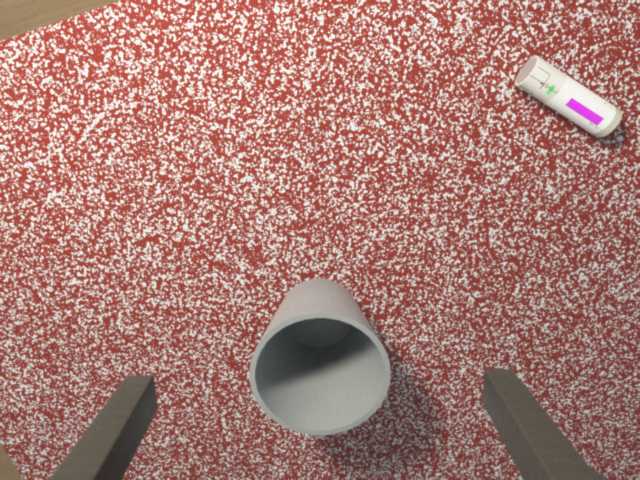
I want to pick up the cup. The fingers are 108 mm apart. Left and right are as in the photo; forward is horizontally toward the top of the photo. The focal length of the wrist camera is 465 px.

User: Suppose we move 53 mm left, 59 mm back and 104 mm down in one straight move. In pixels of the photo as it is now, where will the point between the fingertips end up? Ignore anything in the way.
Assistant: (226, 369)

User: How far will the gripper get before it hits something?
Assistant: All the way

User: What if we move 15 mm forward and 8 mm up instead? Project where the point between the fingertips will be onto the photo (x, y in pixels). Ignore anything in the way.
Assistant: (320, 364)

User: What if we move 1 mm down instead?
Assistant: (319, 387)
